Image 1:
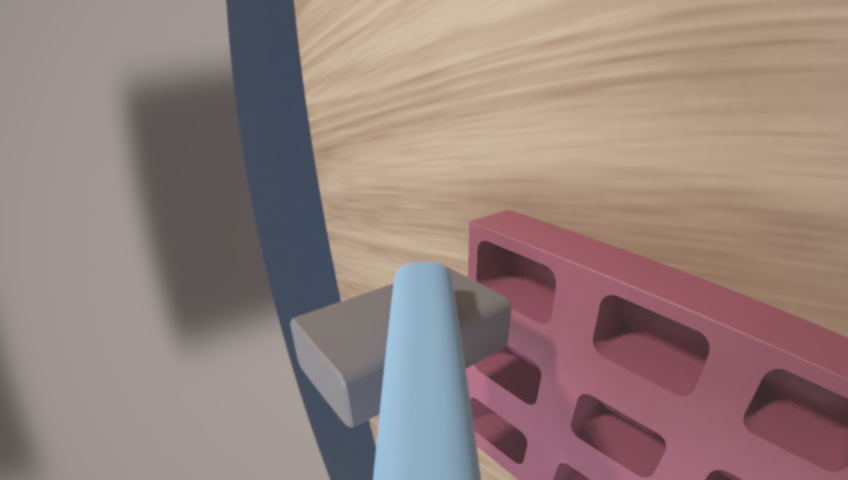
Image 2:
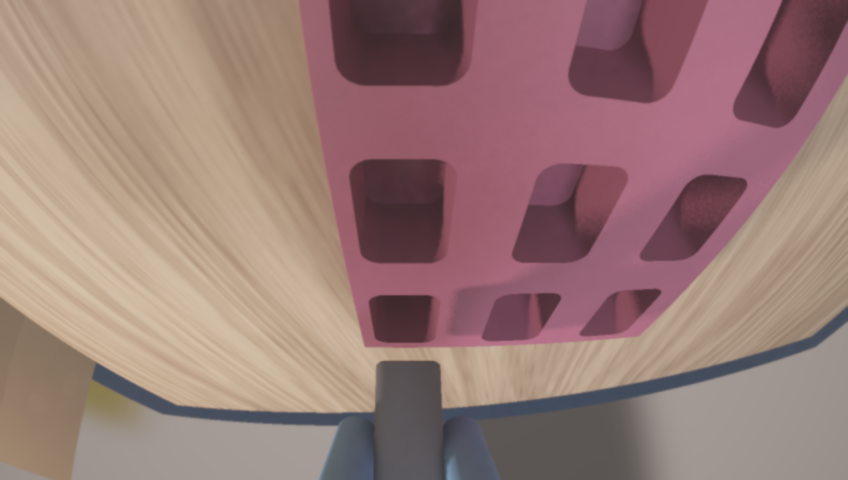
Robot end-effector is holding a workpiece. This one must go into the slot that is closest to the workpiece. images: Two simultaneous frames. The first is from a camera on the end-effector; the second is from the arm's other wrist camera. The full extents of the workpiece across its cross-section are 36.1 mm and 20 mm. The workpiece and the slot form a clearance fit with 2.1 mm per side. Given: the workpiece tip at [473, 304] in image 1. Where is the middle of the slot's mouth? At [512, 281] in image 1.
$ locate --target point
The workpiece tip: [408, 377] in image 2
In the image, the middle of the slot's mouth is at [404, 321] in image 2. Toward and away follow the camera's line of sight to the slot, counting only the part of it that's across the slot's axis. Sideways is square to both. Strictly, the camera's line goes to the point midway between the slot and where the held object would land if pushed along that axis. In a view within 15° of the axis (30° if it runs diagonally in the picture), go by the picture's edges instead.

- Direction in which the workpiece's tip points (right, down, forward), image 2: [-0.02, -0.80, 0.60]
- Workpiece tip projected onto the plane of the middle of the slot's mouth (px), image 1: [514, 284]
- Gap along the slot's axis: 22.0 mm
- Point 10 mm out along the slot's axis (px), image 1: [494, 289]
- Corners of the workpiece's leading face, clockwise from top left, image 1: [442, 264], [511, 300], [507, 346], [442, 306]
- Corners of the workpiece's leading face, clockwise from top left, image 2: [378, 360], [438, 360], [432, 391], [384, 391]
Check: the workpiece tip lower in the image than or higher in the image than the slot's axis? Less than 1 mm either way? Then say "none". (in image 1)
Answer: Lower
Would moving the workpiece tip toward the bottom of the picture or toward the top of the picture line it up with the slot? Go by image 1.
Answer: Up
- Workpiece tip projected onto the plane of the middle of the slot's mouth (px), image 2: [408, 320]
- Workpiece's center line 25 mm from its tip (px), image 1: [417, 329]
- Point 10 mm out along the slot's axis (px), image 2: [404, 346]
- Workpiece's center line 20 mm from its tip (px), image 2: [408, 434]
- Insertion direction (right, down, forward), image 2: [-0.02, -0.80, 0.60]
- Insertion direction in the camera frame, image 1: [0.79, -0.24, 0.56]
